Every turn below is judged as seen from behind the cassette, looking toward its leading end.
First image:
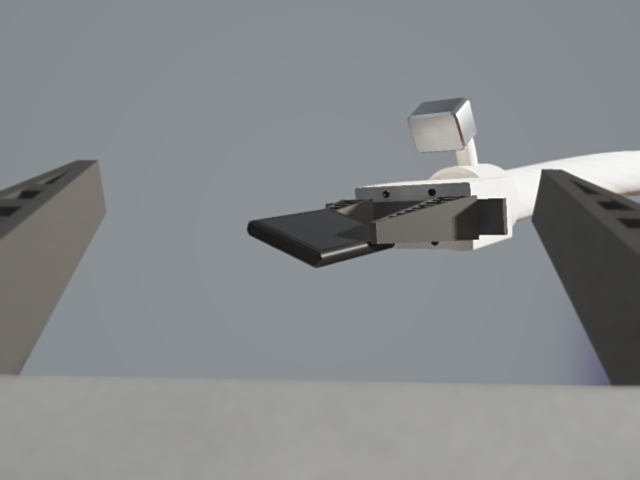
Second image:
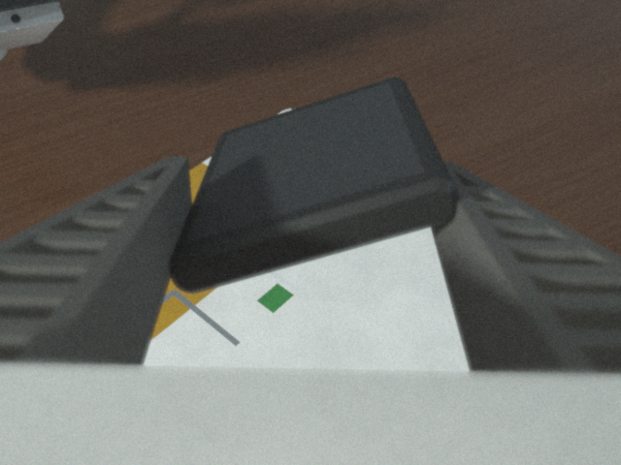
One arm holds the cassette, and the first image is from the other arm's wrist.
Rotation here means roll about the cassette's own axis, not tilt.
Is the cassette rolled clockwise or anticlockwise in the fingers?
anticlockwise

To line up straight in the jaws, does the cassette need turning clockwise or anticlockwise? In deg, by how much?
clockwise, 20 degrees

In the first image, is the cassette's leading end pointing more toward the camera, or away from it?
toward
